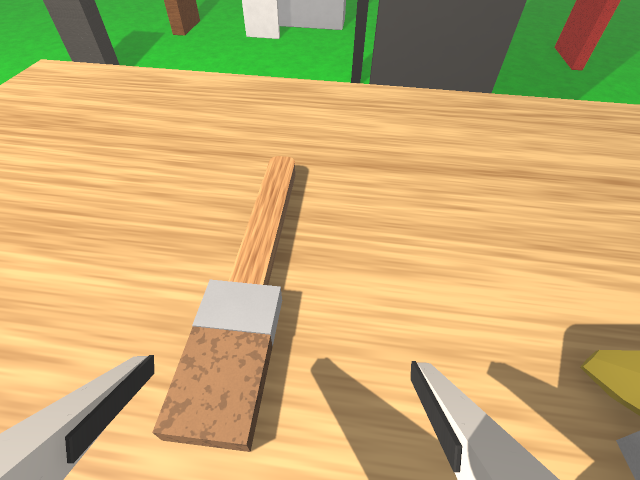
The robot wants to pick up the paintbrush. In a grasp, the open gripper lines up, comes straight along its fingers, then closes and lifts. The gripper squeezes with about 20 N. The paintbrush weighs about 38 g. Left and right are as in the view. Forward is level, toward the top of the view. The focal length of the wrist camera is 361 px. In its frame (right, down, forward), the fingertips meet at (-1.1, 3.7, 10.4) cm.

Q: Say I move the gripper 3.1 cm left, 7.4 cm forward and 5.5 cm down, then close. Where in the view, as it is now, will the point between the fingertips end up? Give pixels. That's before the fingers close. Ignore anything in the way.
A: (241, 272)

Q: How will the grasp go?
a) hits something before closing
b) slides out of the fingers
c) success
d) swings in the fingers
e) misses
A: c

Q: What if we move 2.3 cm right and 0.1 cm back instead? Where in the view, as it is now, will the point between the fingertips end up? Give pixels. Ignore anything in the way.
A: (361, 369)

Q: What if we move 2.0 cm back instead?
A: (277, 444)
